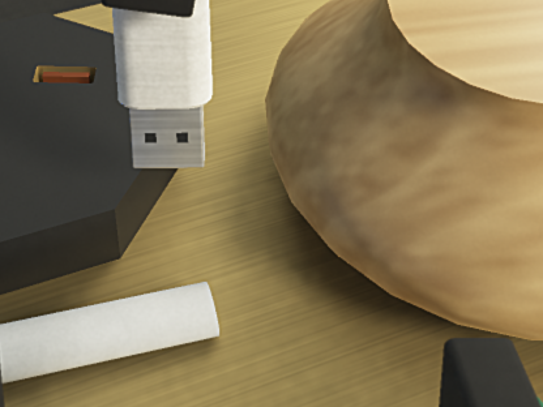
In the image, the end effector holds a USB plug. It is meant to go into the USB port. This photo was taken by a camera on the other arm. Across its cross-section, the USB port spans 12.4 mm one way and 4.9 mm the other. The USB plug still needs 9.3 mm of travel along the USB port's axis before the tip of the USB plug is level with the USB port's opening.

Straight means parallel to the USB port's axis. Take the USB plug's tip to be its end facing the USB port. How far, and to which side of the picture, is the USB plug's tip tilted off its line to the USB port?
2° to the left

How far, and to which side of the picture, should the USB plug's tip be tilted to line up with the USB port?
2° to the right

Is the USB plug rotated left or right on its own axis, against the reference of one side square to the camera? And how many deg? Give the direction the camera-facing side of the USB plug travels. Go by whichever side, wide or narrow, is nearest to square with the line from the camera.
Left, 7°

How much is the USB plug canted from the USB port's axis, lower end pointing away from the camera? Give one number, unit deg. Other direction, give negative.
-20

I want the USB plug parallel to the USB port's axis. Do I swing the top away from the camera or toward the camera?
Toward

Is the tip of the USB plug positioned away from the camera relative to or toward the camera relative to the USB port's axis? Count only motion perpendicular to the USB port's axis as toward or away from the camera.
Toward

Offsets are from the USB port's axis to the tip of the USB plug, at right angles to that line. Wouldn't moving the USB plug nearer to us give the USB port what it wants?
No

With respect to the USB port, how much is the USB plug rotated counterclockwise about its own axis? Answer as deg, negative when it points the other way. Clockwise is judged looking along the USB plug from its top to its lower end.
0
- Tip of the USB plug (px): (169, 162)
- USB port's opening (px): (64, 74)
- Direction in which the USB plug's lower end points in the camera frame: [0.04, 0.96, 0.29]
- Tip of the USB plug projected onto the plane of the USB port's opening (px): (171, 198)
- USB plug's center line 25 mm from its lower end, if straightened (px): (162, 51)
